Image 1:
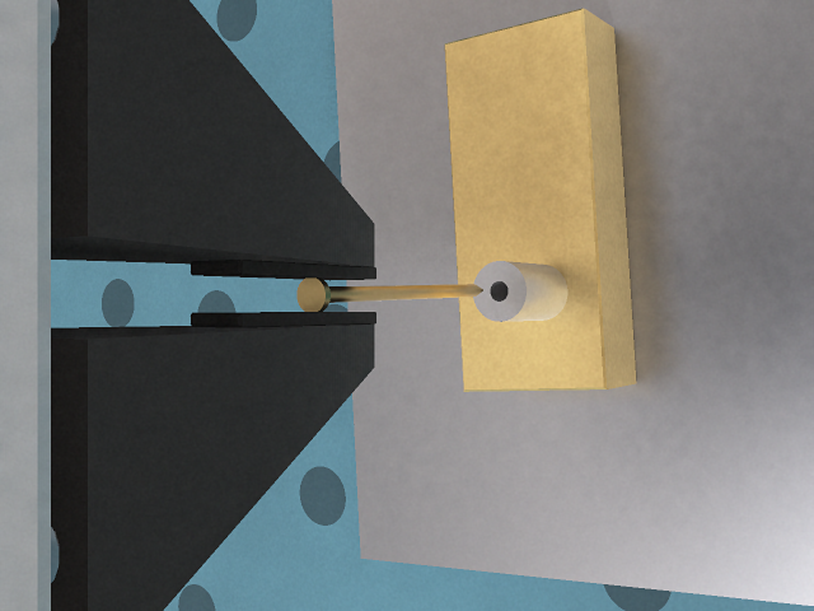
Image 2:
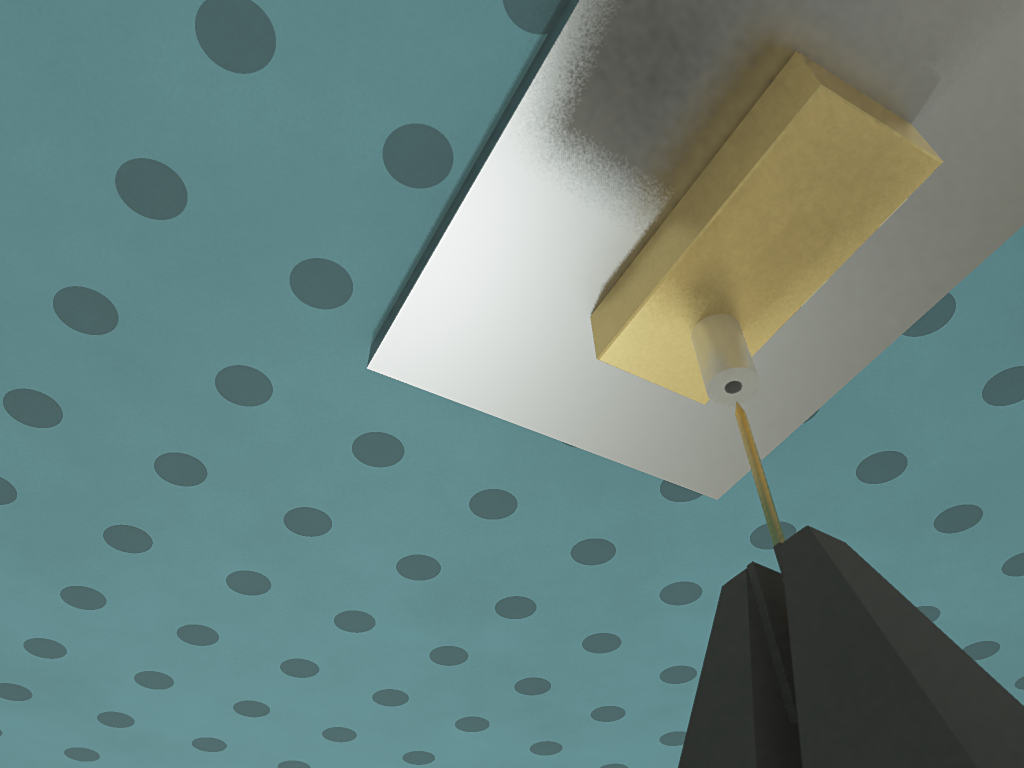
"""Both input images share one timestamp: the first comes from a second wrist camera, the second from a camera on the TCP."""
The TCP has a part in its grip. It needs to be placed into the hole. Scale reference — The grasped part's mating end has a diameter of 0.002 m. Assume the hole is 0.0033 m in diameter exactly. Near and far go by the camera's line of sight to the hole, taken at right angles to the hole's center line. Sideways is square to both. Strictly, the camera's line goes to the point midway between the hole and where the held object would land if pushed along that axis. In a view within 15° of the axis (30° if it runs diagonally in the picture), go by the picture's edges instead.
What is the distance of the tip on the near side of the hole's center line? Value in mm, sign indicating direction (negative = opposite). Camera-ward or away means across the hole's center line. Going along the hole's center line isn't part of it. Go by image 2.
0.5
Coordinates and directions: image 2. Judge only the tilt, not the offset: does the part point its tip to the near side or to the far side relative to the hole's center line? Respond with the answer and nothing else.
Near side
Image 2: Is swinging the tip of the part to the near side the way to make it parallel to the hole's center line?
No
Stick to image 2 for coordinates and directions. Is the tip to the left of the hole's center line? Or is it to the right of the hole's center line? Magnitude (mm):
Left, 0.2 mm
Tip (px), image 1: (482,290)
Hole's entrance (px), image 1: (499,291)
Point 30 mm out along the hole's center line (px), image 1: (393,288)
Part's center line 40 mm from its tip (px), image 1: (326,294)
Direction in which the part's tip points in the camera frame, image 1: [0.54, -0.03, 0.84]
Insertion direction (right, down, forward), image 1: [0.56, 0.00, 0.83]
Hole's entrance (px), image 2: (733,387)
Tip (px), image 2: (736,402)
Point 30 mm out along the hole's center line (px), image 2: (775,516)
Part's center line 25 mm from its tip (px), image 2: (770,515)
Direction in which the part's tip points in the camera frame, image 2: [-0.02, -0.70, 0.71]
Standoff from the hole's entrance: 4.4 mm
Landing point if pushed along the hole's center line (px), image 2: (731,385)
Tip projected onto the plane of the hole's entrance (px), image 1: (496,290)
